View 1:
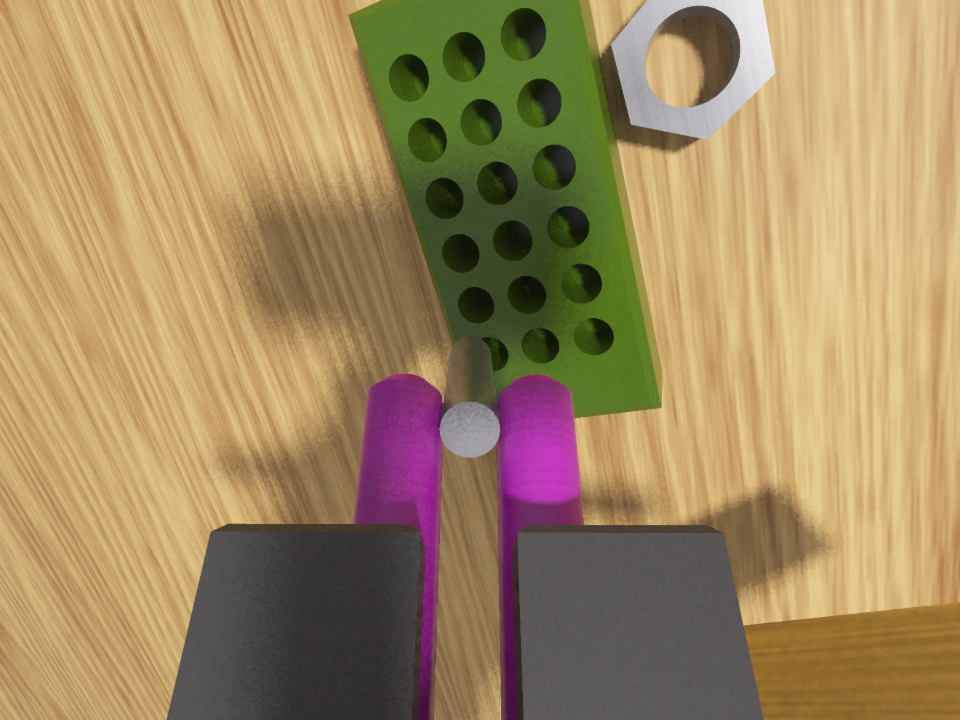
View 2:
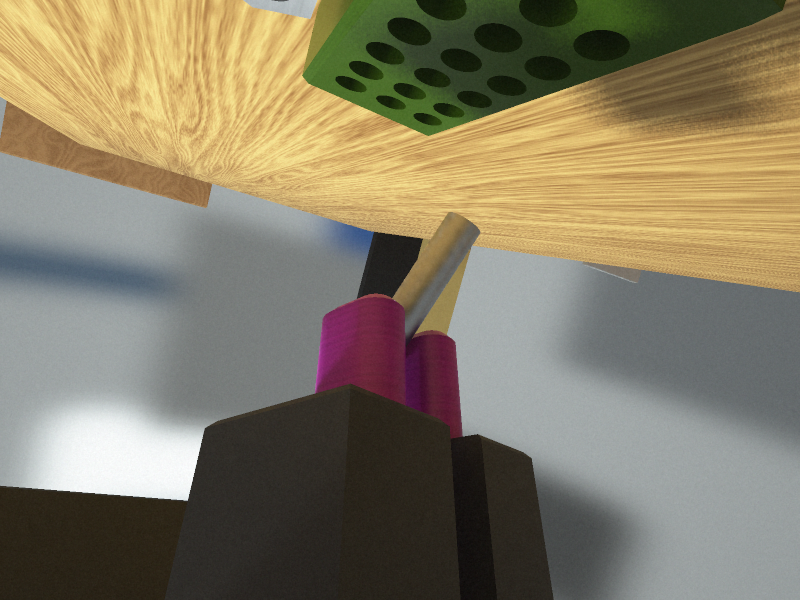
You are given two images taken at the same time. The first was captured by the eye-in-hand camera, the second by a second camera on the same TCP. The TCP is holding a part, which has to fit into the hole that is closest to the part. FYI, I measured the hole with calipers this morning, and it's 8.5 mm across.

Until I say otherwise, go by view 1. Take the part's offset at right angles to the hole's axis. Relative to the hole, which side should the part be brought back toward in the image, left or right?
Right
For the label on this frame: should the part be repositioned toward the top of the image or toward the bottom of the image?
Top
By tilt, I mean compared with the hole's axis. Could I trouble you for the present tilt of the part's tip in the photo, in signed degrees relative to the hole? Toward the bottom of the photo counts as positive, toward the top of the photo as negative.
+7.9°
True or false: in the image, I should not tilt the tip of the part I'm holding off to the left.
True
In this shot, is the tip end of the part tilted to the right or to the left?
It's tilted to the left.
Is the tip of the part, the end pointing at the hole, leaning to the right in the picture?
No
